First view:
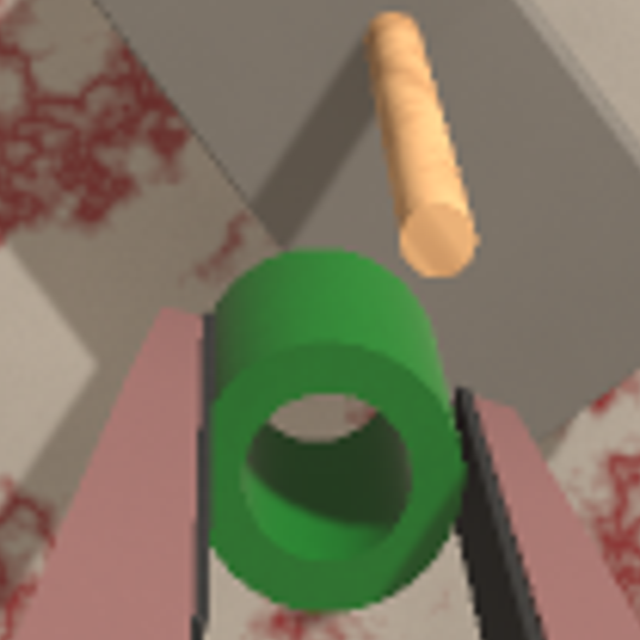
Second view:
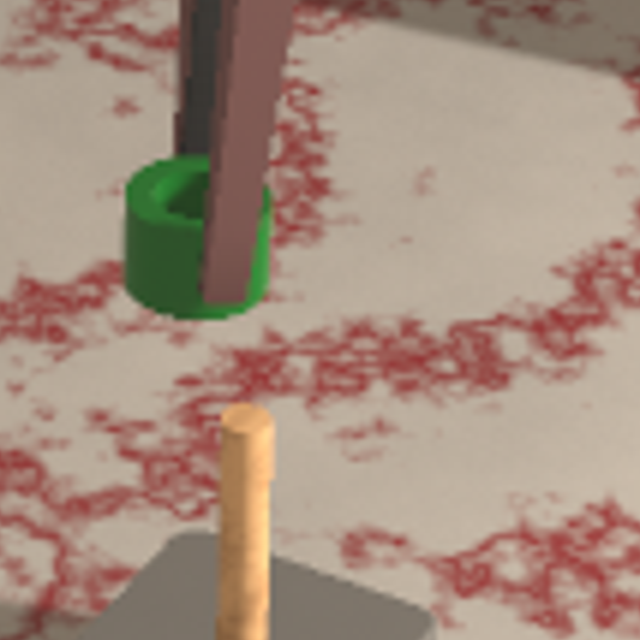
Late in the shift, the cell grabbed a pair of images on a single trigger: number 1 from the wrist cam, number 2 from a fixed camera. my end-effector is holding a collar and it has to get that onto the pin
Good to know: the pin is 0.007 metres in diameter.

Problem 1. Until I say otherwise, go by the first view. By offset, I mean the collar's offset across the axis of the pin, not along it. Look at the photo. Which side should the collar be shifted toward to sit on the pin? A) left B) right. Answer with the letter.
B
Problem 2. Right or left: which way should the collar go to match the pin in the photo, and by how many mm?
Right, 12.1 mm
